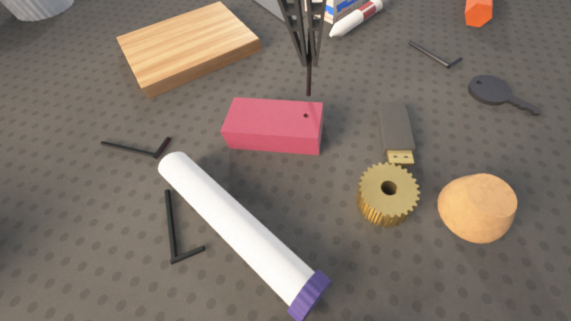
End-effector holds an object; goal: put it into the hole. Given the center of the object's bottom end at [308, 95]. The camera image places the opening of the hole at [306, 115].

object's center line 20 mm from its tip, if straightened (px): [306, 69]

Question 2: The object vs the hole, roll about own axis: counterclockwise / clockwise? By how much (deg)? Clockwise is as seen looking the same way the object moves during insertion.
Hard to tell from this view: somewhere between 45 deg clockwise and 14 deg counterclockwise. A closer look or another angle would help.
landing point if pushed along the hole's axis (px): [308, 97]
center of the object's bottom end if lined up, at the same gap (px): [306, 113]
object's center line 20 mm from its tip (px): [309, 66]

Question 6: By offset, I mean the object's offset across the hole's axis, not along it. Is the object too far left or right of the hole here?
right

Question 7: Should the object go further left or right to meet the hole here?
left

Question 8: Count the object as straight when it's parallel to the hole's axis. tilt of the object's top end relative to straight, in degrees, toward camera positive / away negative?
-11°

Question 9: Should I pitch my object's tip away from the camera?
Yes.

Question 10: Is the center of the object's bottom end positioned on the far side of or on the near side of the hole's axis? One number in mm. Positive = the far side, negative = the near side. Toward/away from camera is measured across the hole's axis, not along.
15.1

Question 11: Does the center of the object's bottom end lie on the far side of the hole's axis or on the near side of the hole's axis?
far side
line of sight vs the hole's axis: 42 deg

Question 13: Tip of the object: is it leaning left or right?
Left.
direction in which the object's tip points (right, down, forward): [-0.05, 0.72, 0.70]
